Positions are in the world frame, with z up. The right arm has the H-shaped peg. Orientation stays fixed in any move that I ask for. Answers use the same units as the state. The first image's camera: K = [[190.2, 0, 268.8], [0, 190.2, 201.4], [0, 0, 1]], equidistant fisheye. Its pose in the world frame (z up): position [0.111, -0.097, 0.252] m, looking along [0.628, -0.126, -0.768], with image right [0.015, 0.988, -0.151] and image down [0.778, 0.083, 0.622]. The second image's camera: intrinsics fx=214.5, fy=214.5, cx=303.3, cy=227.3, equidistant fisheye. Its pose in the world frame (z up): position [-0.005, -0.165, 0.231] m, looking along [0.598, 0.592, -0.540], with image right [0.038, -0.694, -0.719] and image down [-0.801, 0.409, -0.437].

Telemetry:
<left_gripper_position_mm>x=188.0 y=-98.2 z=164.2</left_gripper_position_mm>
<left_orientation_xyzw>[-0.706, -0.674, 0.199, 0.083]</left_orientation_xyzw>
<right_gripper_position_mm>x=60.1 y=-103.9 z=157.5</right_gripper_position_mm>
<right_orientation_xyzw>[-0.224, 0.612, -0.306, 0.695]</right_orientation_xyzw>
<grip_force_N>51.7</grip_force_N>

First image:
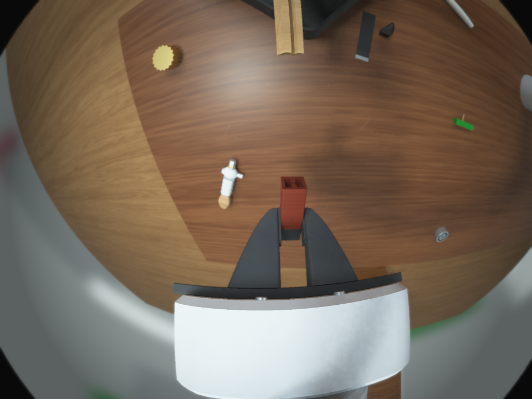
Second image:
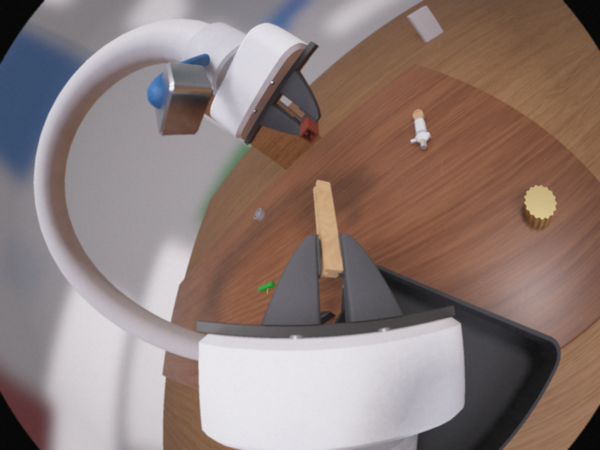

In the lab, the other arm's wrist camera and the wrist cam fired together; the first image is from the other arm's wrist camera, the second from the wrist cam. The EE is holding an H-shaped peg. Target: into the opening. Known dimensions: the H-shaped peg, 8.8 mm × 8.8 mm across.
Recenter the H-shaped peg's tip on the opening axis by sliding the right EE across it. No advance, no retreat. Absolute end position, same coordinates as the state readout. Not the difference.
x=59.9 y=-99.5 z=165.1
